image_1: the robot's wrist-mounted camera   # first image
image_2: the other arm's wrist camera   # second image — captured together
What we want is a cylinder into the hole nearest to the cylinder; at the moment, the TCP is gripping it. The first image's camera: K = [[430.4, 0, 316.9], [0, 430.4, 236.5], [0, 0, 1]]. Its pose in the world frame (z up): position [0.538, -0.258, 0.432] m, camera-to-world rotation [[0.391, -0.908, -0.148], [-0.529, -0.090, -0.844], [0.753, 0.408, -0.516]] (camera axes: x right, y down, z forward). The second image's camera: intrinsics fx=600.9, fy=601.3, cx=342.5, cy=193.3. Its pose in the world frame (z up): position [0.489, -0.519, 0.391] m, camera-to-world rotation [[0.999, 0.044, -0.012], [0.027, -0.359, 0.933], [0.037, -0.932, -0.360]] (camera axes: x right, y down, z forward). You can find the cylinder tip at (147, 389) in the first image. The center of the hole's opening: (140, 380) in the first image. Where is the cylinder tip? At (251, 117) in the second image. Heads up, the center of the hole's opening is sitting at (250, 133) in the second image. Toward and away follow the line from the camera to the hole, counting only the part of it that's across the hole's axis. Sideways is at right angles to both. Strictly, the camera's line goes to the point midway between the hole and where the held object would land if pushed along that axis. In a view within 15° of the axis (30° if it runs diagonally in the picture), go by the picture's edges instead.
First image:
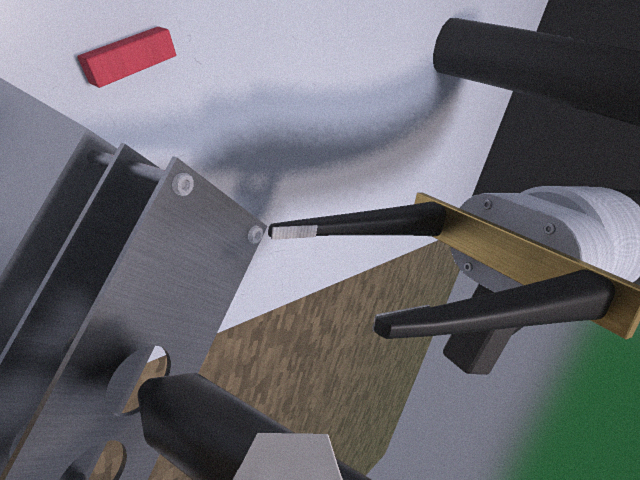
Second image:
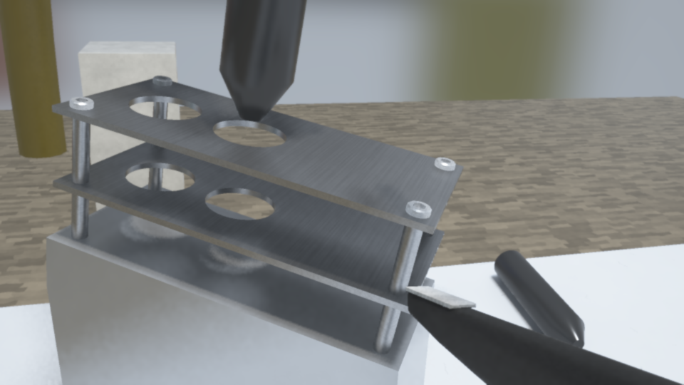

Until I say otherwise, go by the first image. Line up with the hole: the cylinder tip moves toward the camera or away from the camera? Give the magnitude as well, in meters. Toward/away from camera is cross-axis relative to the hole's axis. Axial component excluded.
Away, 0.0004 m
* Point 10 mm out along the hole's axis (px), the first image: (162, 395)
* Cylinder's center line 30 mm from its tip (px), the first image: (220, 439)
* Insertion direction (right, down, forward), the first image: [-0.83, -0.27, 0.49]
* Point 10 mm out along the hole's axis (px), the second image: (254, 101)
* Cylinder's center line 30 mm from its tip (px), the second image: (264, 16)
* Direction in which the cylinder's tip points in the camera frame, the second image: [-0.19, 0.90, 0.40]
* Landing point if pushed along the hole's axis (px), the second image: (249, 132)
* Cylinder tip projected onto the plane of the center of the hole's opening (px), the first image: (138, 382)
